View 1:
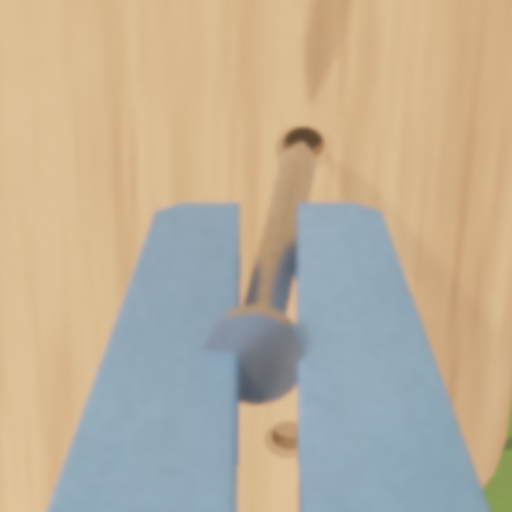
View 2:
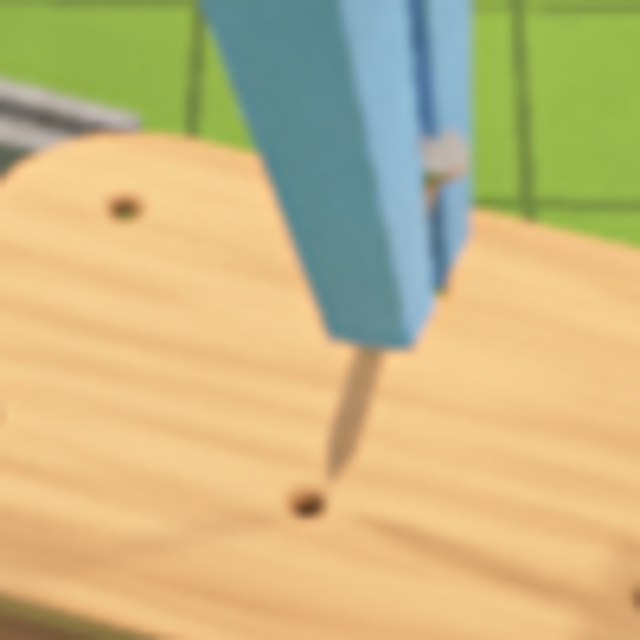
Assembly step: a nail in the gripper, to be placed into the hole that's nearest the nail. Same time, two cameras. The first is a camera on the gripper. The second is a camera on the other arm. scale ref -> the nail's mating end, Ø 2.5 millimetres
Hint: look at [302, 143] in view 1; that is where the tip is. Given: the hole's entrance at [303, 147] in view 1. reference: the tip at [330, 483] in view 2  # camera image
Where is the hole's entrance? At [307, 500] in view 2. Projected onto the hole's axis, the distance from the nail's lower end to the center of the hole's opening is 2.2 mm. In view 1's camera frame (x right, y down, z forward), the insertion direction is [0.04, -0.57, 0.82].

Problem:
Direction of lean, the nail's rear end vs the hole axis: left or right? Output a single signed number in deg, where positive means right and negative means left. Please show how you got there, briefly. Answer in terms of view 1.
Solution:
Tip at [302, 143]
30 mm back along its center line: [258, 337]
If it were straight, that would be at [288, 426]
The difference has a component of 33.8 px left
At about 17.94 px/mm, that's 33.8 / 17.94 = 1.9 mm
Its rear end leans asin(1.9 / 30) = 4° that way, so its tip points right
=> -4
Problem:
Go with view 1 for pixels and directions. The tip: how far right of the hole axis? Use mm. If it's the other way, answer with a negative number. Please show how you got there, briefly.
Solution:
Tip at [302, 143], hole at [303, 147]
Gap along the axis ≈ 2.2 mm
Pushed straight in, it lands at [303, 126]
Its miss has a component of 1.3 px left
Scale that way ≈ 14.29 px/mm
Offset = 1.3 / 14.29 = 0.1 mm
=> -0.1
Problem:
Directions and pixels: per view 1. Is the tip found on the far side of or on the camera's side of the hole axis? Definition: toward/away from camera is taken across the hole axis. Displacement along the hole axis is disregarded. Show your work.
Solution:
View 1: tip at [302, 143], hole at [303, 147]
View 2: tip at [330, 483], hole at [307, 500]
Let g be the gap along the axis, d the offset away from view 1's camera, and s the offset to the right in view 1
s ≈ -0.1 mm
In view 1 it looks -0.3 mm out along the axis: 0.53 g + 0.85 d = -0.3
In view 2 it looks 1.7 mm across the axis (right is positive): -0.93 d - 0.37 s = 1.7
Solving: g = 2.3 mm, d = -1.8 mm
=> camera's side
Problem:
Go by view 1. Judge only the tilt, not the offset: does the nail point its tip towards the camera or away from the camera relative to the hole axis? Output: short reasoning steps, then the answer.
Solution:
If it were straight, the nail would be seen about 32° from end-on
It's seen about 21° from end-on
Its rear end leans 32 - 21 = 11° towards the camera, so its tip points away from the camera
=> away
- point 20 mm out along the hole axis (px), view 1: [295, 320]
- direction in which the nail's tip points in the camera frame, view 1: [0.10, -0.40, 0.91]
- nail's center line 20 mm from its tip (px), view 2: [390, 283]
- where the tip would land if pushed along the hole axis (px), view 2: [330, 505]
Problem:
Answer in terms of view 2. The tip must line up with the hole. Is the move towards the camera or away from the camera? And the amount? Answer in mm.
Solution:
0.6 mm away
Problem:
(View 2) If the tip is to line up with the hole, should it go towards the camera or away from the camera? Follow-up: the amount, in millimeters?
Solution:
0.6 mm away
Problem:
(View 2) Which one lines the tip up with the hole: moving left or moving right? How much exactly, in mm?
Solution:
1.7 mm left
